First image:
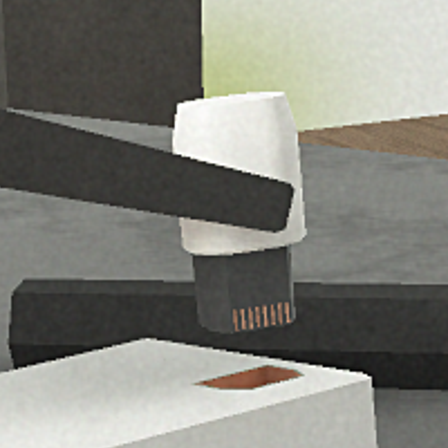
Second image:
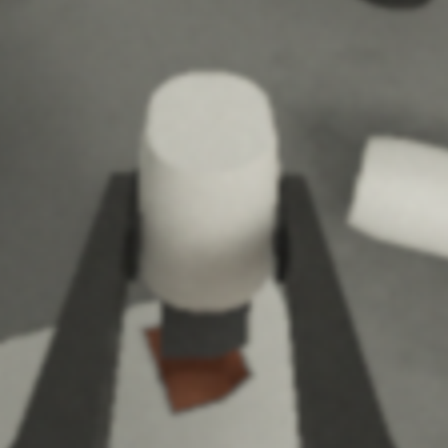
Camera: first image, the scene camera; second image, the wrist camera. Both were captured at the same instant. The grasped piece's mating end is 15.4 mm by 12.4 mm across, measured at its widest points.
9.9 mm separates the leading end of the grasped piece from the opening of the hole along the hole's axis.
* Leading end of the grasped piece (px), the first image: (251, 323)
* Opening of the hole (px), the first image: (253, 378)
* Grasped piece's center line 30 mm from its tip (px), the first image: (235, 149)
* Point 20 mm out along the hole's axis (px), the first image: (242, 265)
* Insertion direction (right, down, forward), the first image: [0.12, 0.96, 0.26]
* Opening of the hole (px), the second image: (198, 358)
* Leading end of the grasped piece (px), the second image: (205, 316)
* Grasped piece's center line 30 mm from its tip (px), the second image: (208, 169)
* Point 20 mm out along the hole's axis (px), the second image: (199, 272)
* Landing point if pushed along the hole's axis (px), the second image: (204, 356)
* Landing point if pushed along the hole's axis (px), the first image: (256, 379)
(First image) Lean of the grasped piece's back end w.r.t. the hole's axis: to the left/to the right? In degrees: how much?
0°
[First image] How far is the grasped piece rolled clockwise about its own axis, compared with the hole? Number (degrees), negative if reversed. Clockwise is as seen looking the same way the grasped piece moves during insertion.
20
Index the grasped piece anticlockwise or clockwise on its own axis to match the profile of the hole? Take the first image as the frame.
Anticlockwise
